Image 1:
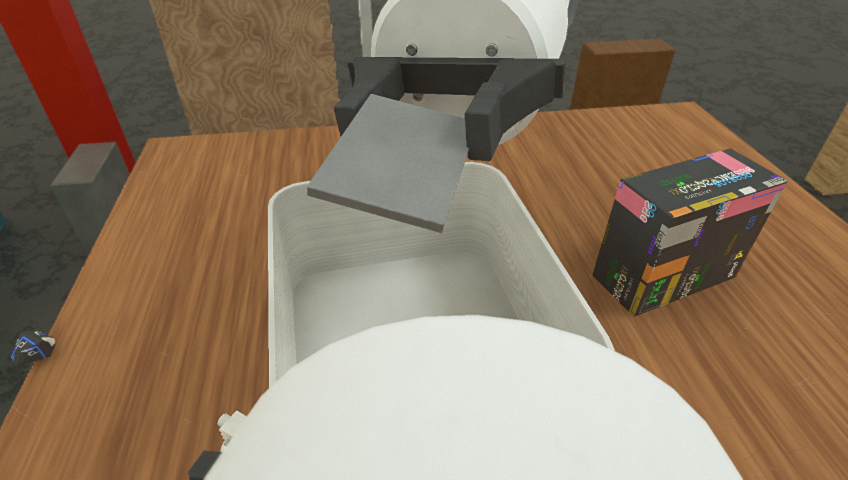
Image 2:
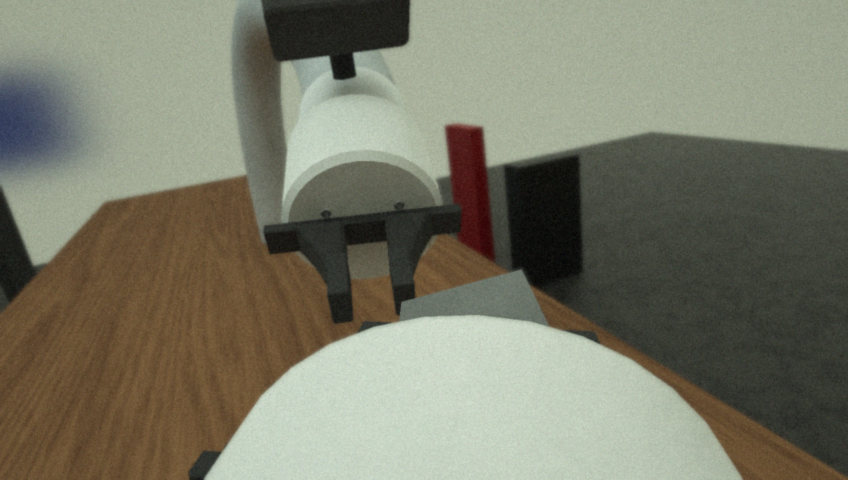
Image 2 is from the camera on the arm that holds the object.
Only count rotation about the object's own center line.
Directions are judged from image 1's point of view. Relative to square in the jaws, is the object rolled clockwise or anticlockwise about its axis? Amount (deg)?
16° clockwise
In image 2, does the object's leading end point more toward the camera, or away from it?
away
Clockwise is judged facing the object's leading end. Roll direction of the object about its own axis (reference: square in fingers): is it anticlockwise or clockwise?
clockwise
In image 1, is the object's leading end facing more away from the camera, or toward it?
toward
